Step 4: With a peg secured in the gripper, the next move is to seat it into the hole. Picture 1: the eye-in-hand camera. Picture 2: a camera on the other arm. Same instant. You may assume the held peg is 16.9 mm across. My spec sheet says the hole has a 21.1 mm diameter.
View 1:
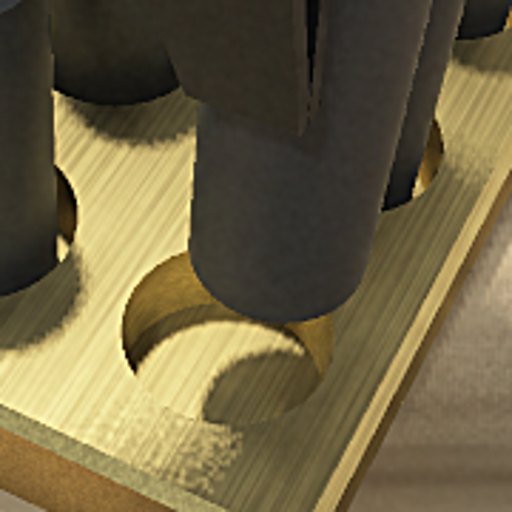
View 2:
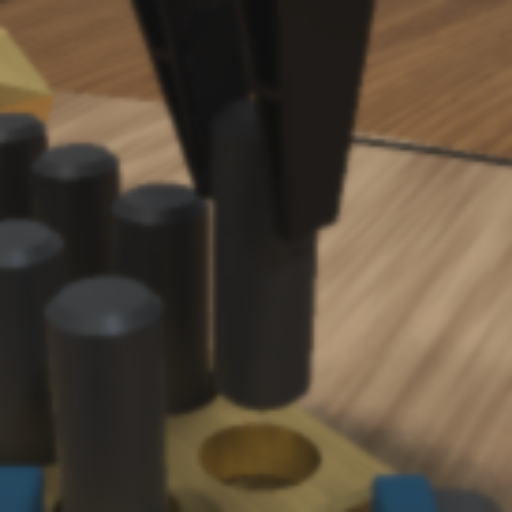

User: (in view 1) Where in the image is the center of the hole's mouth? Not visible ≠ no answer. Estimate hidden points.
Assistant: (228, 332)

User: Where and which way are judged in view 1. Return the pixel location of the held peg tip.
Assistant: (276, 259)

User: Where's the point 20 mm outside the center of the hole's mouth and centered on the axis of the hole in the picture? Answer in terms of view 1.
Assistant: (244, 209)

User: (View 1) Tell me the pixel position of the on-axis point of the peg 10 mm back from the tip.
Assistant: (287, 195)

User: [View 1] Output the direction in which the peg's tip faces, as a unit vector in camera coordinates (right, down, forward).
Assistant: [-0.14, 0.53, 0.84]

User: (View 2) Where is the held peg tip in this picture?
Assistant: (260, 391)

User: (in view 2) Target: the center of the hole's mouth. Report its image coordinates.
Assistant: (259, 455)

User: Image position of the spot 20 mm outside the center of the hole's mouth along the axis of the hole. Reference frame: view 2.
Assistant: (261, 351)

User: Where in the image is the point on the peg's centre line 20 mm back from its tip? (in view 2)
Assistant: (263, 283)

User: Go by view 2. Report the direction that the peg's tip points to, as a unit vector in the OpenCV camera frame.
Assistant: [0.00, 0.79, 0.62]

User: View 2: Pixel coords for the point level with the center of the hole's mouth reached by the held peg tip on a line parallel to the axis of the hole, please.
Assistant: (259, 442)

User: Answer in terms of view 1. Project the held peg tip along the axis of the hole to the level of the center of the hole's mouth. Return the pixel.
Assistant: (267, 318)

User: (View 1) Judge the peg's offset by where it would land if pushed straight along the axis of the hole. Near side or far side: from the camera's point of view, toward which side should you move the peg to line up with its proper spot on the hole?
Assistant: Near side

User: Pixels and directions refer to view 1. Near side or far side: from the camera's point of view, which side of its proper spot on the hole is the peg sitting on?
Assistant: Far side

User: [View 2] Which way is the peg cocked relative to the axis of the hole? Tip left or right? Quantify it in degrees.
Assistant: 0 degrees
